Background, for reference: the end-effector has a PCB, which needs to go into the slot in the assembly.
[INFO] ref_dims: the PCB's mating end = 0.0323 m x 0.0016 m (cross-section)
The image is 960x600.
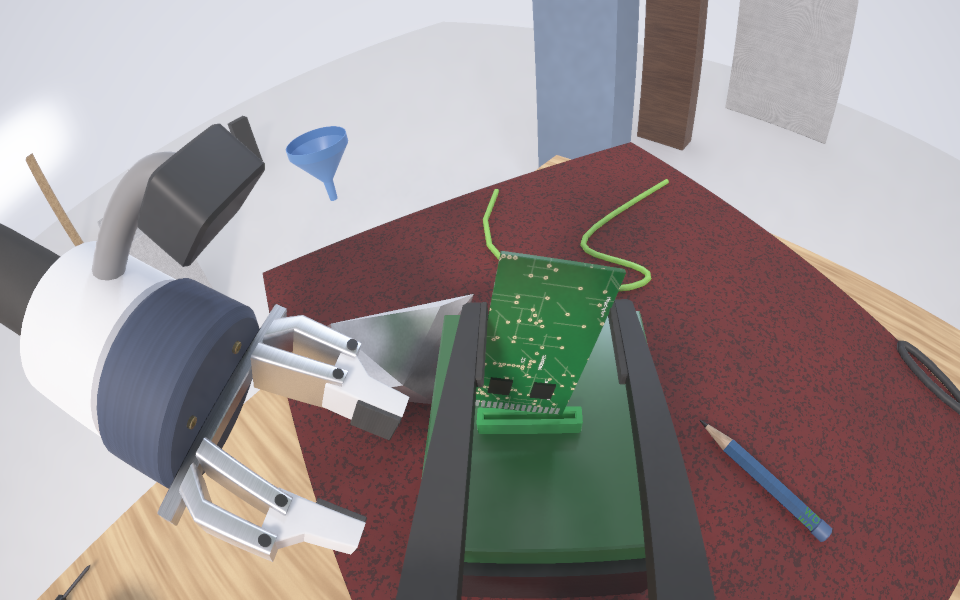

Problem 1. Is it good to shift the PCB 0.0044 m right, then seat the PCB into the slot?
No. Swing the PCB's rear end 12.2 degrees left and 2.7 degrees closer to the camera, pivoting on its tip. Then make that move, and slide it straight in.
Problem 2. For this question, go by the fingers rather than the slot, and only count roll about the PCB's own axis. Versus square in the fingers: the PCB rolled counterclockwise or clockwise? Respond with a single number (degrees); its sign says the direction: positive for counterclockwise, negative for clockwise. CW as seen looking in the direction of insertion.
0.3
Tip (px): (517, 408)
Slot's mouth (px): (529, 416)
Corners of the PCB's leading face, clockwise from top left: (471, 401), (561, 411), (561, 415), (470, 405)
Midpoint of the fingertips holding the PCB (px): (547, 305)
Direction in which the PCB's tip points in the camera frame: [-0.12, 0.72, 0.68]
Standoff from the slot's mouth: 0.0057 m
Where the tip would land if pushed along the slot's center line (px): (517, 416)
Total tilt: 12.5 degrees
